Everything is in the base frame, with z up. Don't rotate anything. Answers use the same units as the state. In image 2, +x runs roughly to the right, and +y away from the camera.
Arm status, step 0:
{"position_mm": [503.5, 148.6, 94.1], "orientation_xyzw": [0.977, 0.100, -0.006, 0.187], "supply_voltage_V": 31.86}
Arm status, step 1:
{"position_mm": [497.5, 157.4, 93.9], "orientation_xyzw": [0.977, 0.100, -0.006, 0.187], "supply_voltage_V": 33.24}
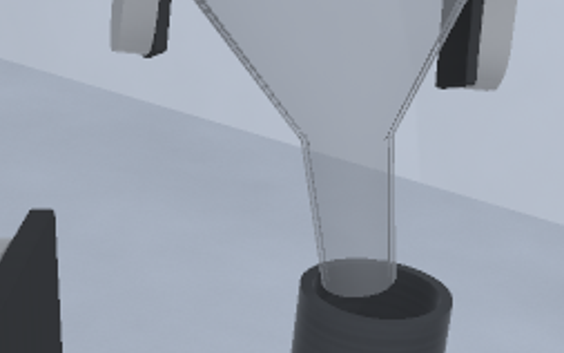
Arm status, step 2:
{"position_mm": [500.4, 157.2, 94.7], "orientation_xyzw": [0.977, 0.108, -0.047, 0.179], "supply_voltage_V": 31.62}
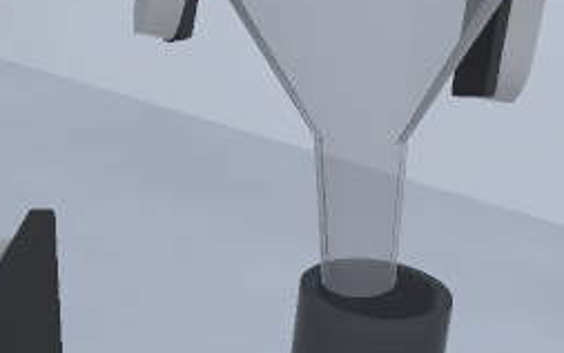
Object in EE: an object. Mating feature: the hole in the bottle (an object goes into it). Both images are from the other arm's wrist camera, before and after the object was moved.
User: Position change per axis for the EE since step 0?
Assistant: [-3.1, 8.6, 0.6]

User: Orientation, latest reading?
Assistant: [0.977, 0.108, -0.047, 0.179]
